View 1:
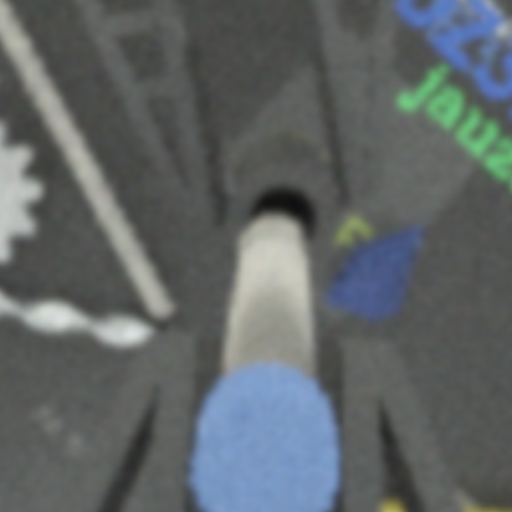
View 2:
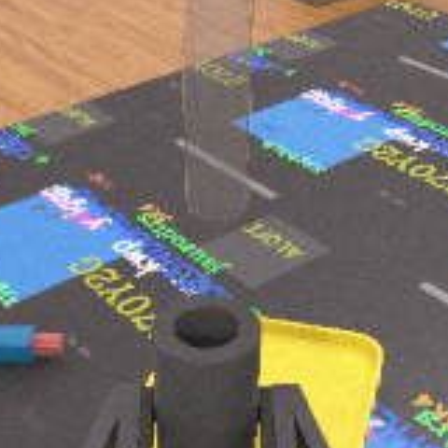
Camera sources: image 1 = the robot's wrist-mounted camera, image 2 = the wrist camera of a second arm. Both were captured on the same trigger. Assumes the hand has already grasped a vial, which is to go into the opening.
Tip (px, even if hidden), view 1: (273, 246)
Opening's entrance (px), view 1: (283, 220)
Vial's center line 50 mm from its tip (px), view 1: (270, 327)
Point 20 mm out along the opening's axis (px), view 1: (283, 242)
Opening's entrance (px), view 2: (206, 327)
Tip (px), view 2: (216, 207)
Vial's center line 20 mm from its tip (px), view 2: (217, 68)
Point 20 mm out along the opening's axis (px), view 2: (206, 212)
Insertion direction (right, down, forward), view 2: [0.00, 0.81, 0.59]
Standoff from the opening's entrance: 20.6 mm
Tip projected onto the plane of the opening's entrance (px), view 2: (215, 326)
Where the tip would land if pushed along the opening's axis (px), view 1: (274, 223)

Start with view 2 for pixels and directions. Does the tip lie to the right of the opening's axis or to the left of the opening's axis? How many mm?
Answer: Right, 1.3 mm

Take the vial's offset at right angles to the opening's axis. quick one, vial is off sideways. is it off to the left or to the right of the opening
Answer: to the right

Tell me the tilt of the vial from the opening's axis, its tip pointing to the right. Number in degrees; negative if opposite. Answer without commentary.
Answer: 0.0

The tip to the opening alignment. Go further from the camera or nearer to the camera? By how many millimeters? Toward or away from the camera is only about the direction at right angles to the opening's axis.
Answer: Nearer, 0.2 mm
